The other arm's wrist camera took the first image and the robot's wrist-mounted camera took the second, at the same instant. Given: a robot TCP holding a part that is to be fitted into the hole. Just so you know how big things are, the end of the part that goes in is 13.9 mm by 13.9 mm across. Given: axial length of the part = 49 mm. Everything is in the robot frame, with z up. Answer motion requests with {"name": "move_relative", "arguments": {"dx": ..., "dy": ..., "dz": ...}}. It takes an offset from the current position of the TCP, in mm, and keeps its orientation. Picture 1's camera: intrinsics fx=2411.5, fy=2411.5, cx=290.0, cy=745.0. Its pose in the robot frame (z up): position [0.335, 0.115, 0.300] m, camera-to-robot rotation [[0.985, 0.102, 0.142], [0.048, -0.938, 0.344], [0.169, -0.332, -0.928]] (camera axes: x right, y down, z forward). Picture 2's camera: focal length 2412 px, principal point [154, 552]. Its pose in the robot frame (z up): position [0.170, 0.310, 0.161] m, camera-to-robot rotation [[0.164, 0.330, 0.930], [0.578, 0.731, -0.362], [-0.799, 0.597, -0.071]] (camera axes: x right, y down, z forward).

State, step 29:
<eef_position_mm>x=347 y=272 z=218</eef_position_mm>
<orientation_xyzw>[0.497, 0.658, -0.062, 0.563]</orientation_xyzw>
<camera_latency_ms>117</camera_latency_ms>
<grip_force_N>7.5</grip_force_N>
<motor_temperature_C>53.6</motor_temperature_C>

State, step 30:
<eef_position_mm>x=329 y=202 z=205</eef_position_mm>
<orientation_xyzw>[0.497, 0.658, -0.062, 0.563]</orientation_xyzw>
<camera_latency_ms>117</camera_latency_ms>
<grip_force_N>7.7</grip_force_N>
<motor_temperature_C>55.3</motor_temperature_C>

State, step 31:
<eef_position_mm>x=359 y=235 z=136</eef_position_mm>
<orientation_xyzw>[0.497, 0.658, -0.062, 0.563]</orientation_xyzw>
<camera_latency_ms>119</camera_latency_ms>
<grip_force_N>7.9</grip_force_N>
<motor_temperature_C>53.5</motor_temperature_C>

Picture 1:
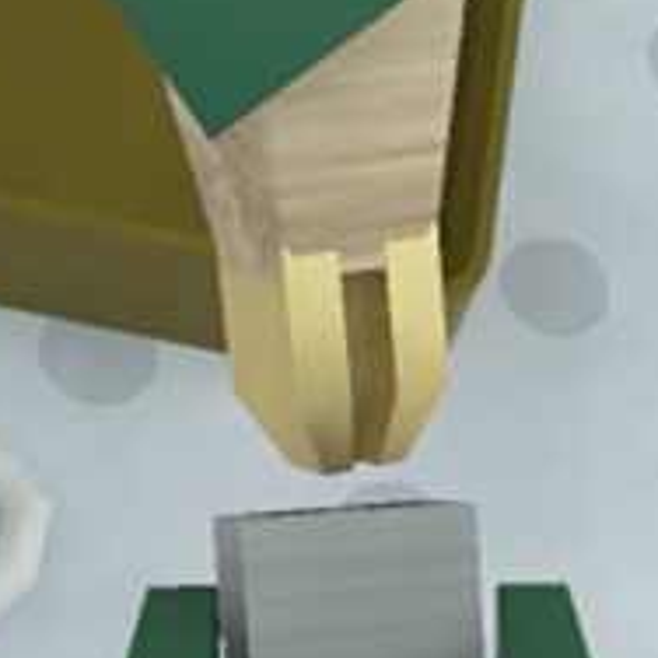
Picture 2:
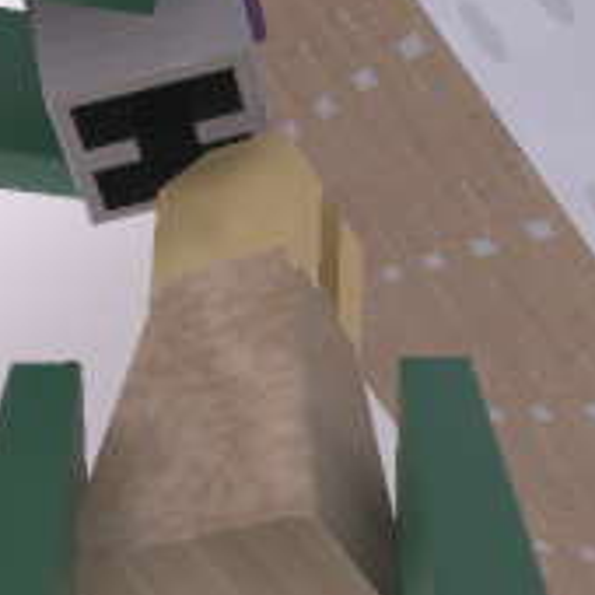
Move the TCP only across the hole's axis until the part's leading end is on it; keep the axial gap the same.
{"name": "move_relative", "arguments": {"dx": -2, "dy": -4, "dz": 7}}
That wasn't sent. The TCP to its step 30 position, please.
{"name": "move_relative", "arguments": {"dx": -30, "dy": -33, "dz": 69}}
